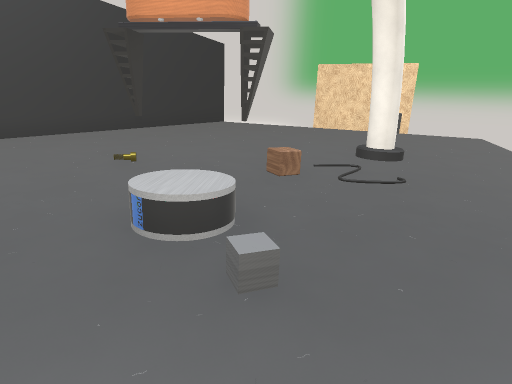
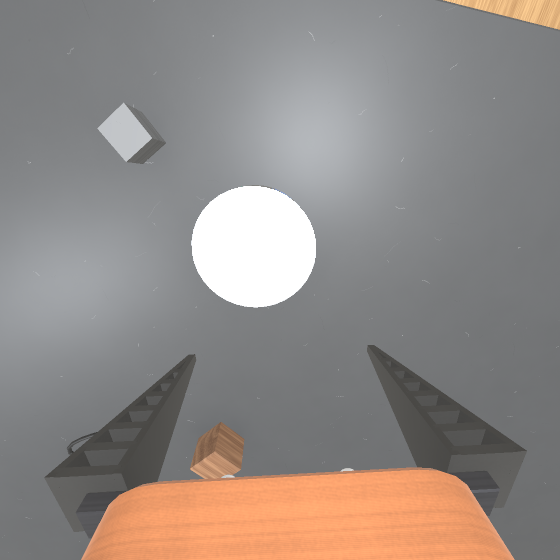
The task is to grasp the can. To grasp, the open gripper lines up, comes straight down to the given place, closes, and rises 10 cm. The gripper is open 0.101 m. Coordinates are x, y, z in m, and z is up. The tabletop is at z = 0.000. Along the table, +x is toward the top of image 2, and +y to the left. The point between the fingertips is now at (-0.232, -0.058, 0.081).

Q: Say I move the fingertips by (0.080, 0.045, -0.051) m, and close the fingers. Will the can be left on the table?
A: Yes.
